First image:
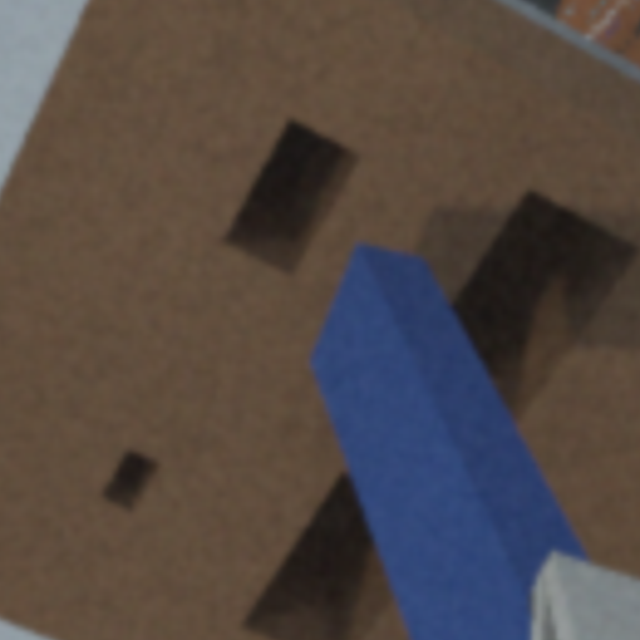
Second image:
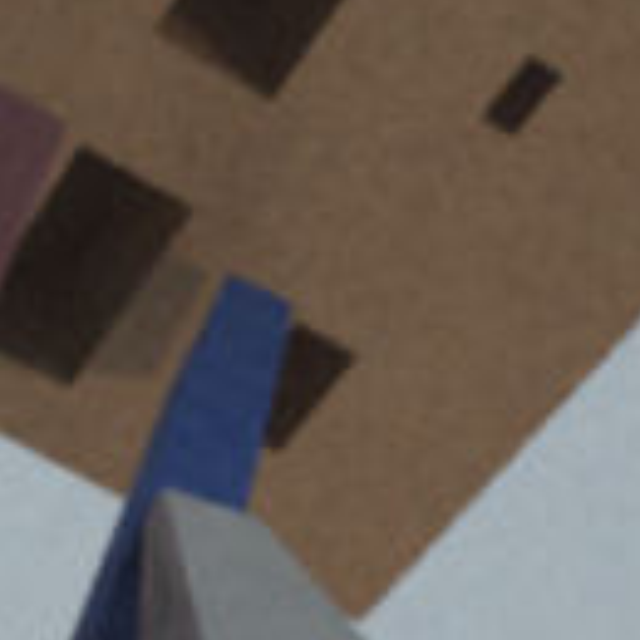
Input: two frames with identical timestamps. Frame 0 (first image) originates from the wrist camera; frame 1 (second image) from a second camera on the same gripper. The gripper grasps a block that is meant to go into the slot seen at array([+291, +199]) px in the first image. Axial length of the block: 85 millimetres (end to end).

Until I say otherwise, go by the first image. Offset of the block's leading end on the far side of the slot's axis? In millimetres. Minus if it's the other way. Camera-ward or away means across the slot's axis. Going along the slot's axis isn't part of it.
10.6
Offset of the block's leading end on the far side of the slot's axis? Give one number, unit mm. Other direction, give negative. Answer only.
10.6
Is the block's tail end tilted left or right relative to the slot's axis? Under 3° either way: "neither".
right
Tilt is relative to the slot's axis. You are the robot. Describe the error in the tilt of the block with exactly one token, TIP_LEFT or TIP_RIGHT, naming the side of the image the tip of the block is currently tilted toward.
TIP_LEFT
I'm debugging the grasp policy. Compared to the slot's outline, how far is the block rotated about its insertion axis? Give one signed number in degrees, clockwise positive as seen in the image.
-9°
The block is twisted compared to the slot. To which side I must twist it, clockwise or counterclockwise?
Clockwise
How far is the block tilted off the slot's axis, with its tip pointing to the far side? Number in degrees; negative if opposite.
-5
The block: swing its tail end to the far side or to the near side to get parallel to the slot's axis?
near side
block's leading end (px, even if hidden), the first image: (364, 306)
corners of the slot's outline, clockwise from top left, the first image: (289, 117), (362, 156), (292, 276), (221, 240)
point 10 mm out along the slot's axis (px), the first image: (288, 231)
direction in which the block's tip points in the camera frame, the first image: [-0.21, -0.55, 0.81]
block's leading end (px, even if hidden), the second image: (232, 341)
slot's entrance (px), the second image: (287, 389)
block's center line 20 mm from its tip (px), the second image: (210, 407)
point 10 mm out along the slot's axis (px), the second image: (296, 428)
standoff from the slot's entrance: 7.6 mm
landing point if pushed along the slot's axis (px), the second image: (226, 313)
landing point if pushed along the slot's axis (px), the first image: (363, 279)
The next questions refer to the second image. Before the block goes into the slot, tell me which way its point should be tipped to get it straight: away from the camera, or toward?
Toward
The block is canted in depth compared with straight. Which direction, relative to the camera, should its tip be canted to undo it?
Toward the camera
